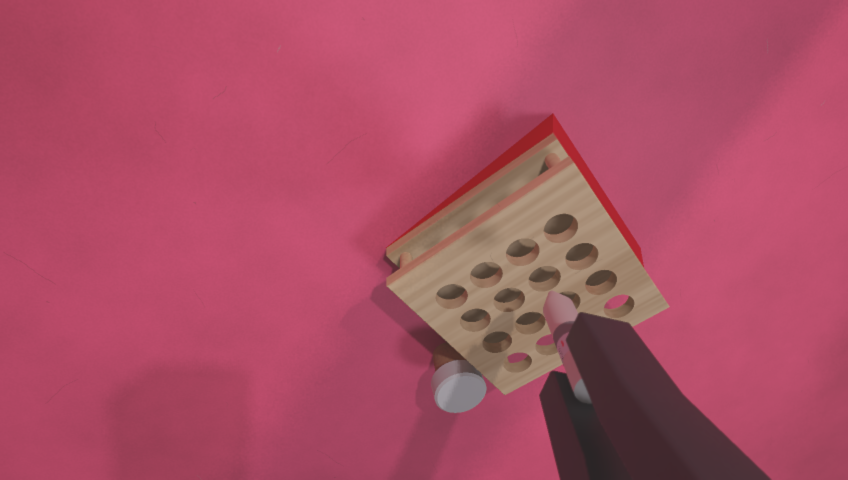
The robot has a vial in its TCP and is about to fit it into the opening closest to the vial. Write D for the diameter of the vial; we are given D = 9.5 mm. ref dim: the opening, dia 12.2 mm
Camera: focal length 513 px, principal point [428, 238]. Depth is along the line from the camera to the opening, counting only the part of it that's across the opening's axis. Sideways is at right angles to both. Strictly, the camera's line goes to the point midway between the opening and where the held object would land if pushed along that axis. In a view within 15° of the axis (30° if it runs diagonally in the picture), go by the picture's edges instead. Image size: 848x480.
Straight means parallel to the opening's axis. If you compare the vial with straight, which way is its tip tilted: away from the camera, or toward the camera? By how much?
Away from the camera, 8.2 degrees

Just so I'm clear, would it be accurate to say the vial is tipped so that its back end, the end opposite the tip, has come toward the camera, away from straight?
Yes

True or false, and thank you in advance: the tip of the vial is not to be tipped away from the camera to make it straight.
True

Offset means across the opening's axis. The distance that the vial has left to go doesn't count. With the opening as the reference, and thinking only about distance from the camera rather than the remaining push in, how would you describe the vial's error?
Further from the camera than the target

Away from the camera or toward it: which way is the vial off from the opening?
away

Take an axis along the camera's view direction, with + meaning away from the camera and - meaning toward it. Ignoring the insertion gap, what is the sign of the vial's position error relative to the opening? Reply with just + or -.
+

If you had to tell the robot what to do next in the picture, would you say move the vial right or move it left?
I'd say move it left.
